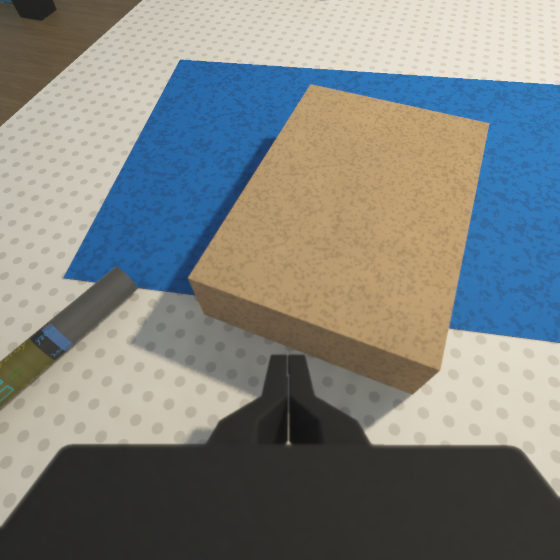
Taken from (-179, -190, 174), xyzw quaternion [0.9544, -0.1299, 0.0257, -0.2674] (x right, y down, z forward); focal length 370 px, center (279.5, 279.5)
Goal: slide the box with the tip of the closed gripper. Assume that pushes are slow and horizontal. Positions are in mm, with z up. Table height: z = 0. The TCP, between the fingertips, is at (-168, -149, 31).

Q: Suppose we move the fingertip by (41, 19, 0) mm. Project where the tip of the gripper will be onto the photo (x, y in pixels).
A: (367, 308)

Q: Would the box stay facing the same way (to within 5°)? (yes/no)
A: no

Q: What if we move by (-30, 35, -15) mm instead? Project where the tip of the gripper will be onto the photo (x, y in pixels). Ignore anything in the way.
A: (204, 331)

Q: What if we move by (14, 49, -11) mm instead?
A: (288, 279)

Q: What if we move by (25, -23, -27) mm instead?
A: (359, 429)

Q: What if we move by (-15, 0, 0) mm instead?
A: (249, 386)

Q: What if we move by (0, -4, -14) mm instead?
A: (290, 395)

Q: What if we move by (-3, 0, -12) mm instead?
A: (280, 386)

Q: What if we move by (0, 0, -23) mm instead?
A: (288, 391)
